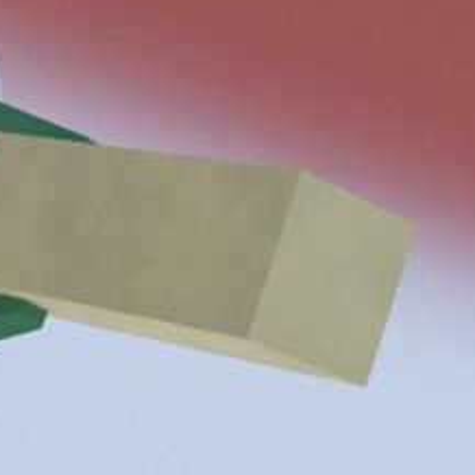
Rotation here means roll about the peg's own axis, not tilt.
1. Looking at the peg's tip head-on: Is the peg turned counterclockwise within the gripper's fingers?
yes
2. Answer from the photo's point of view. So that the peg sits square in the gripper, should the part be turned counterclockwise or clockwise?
clockwise
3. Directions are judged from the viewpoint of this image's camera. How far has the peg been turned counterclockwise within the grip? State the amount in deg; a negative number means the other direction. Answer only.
7
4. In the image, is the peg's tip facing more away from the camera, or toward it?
toward
